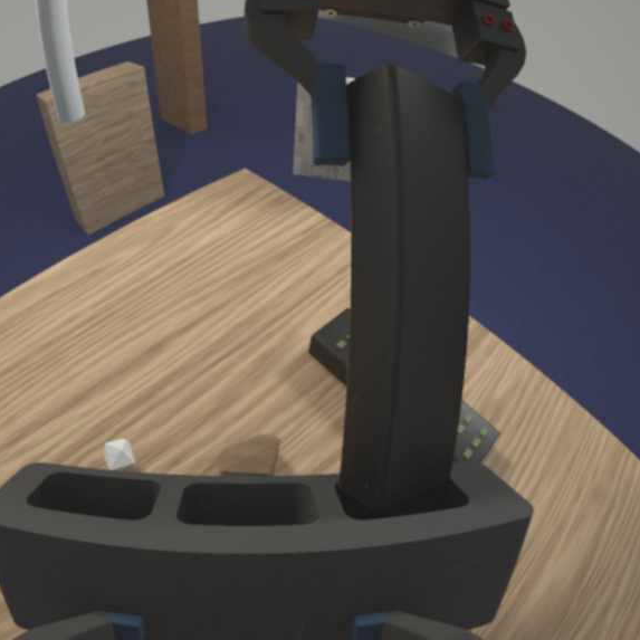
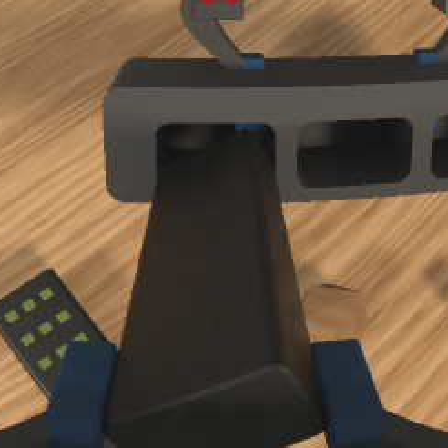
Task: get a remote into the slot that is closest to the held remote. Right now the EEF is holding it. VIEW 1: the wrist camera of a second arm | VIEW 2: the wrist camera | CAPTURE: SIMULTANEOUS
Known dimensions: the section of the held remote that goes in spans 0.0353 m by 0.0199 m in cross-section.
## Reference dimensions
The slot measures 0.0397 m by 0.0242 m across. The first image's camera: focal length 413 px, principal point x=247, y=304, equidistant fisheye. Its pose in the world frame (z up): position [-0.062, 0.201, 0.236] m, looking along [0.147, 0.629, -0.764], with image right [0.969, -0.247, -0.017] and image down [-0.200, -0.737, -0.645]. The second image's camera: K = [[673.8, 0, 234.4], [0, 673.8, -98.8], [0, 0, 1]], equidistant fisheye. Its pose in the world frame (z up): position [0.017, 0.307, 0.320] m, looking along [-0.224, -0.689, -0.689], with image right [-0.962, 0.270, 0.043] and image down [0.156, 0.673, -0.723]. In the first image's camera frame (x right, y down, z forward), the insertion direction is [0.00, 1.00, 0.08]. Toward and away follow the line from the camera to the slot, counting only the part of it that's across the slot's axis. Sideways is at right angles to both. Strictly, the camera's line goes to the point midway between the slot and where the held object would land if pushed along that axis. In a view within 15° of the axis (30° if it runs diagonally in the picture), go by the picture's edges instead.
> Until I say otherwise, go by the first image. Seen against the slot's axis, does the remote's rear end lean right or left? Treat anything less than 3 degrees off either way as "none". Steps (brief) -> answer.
Leading end at x=396, y=484
50 mm back along its center line: x=412, y=327
If it were straight, that would be at x=411, y=328
The difference has a component of 1.2 px right
At about 3.39 px/mm, that's 1.2 / 3.39 = 0.4 mm
Its rear end leans asin(0.4 / 50) = 0° that way
Answer: none
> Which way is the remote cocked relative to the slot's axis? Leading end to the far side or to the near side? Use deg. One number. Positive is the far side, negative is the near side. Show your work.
If it were straight, the remote would be seen about 62° from end-on
It's seen about 63° from end-on
Its rear end leans 63 - 62 = 1° to the far side, so its leading end points to the near side
Answer: -1
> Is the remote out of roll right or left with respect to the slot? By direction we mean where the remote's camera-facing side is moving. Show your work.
Across its leading end, its midline runs from x=376, y=474 to x=418, y=495
Matched to the slot, that would run from x=387, y=472 to x=406, y=498
So it's rolled about 28° right
Answer: Right
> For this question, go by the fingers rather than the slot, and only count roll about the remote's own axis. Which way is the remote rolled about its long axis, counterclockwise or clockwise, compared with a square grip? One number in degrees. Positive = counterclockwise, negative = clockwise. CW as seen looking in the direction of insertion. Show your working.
Across its leading end, its midline runs from x=376, y=474 to x=418, y=495
Square in the fingers, that would run from x=387, y=472 to x=406, y=498
So it's rolled about 28° counterclockwise
Answer: 28
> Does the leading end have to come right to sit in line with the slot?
Yes
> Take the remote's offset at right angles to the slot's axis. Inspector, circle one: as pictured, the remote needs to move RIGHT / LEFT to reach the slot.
Right
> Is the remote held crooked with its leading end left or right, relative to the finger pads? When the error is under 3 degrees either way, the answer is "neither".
neither
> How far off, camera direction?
4.8 mm too far from the camera.
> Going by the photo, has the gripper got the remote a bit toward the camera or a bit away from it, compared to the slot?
A bit away from the camera, 4.8 mm.
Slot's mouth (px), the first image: x=401, y=494
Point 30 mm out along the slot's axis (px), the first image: x=413, y=402
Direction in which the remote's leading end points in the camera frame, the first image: [-0.01, 1.00, 0.06]
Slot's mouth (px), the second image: x=215, y=157
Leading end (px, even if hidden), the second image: x=216, y=172
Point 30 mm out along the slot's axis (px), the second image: x=216, y=193
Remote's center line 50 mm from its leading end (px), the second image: x=215, y=243
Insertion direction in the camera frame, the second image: [-0.04, 0.02, 1.00]
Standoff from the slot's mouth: 0.5 mm
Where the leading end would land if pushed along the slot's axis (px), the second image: x=216, y=171
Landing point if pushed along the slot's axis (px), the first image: x=396, y=486
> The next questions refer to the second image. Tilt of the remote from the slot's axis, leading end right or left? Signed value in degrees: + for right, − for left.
1
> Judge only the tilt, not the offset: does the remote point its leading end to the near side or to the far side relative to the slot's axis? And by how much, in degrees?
Near side, 1 degree
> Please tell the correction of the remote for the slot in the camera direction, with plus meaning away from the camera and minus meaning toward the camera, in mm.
-5.3 mm
